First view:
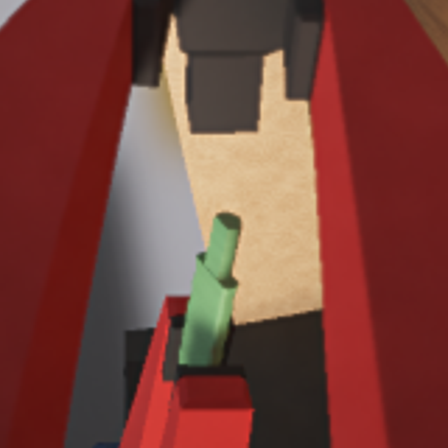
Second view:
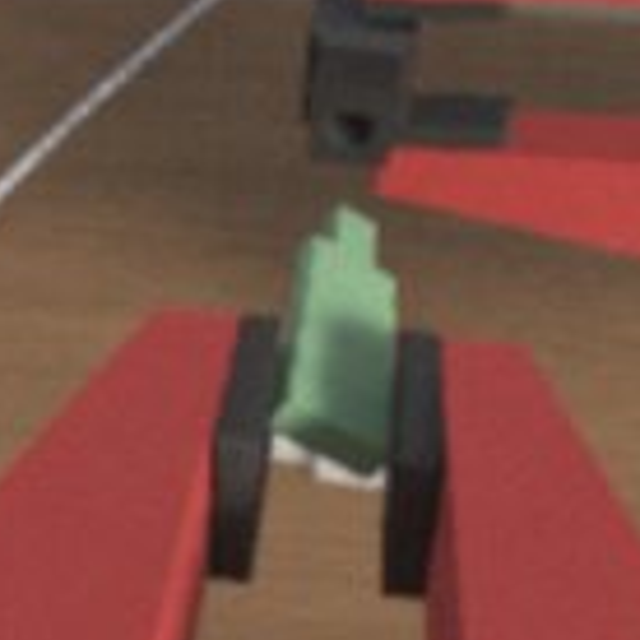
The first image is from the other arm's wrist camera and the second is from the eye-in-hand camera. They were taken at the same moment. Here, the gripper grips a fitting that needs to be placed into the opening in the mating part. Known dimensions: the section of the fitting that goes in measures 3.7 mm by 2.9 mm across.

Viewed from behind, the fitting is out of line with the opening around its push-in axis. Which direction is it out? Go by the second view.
Clockwise
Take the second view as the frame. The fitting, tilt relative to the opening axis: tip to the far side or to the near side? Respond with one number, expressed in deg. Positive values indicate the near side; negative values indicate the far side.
-7.0
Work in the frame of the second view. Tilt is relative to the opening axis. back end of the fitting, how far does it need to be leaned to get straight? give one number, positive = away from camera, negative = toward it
+7.0°
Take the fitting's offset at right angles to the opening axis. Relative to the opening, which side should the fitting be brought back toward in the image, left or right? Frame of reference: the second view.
Left
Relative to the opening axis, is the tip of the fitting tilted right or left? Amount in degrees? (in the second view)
Left, 0.1°
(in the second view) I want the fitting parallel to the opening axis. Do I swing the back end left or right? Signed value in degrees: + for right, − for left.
-0.1
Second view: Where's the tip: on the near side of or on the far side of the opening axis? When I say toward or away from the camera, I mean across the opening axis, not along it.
Far side
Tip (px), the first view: [228, 220]
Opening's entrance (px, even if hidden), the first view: [220, 115]
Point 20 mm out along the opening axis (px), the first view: [214, 247]
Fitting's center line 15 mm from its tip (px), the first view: [210, 304]
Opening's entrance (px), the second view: [351, 127]
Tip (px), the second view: [351, 225]
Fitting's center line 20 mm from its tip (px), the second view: [338, 348]
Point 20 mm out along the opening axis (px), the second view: [335, 243]
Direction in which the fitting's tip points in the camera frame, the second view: [-0.05, -0.47, 0.88]
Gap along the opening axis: 14.7 mm
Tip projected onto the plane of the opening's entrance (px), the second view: [361, 142]
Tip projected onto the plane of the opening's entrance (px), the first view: [233, 119]
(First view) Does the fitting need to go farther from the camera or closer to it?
Farther from the camera, by 0.7 mm.
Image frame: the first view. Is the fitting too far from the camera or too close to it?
Too close to the camera, by 0.7 mm.
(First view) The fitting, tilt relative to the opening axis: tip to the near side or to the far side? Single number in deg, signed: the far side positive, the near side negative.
1.4
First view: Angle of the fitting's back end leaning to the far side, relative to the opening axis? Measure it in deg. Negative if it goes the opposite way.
-1.4
